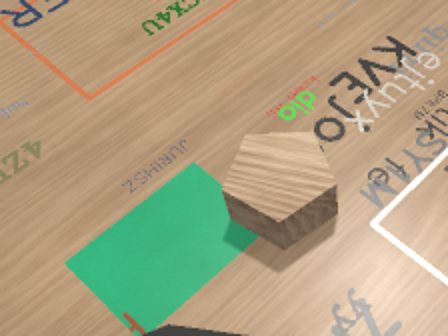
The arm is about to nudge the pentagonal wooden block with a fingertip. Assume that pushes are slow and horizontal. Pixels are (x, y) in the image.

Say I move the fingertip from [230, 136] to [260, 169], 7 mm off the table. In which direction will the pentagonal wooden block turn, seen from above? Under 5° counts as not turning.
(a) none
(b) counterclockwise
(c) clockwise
a
